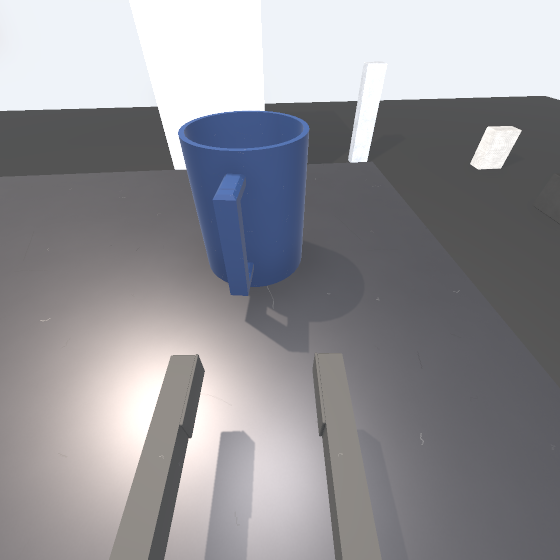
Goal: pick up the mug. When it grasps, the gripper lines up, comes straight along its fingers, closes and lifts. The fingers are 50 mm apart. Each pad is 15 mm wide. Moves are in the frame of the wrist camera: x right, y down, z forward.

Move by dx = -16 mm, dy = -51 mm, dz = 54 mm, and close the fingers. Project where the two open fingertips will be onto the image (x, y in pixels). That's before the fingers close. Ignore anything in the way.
[199, 257] and [277, 256]

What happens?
It's held firmly, and lifts cleanly.
